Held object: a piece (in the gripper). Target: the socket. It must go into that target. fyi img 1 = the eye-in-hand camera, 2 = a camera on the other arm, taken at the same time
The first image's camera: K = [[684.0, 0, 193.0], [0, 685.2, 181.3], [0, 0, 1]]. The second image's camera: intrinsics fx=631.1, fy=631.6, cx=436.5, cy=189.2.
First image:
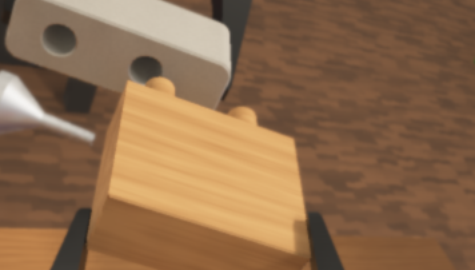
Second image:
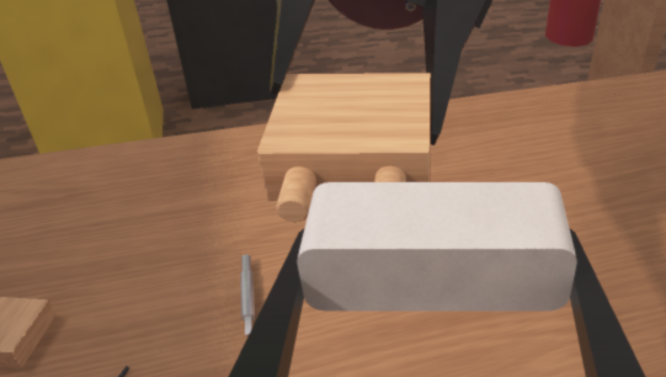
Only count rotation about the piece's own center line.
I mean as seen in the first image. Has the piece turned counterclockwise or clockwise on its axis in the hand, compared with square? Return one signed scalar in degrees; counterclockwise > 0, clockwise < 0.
-22
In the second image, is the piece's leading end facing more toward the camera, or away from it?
toward
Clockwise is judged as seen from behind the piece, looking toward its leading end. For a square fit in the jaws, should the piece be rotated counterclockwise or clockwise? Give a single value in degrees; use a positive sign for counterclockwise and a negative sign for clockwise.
22
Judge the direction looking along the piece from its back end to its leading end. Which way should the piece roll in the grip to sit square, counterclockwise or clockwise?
counterclockwise
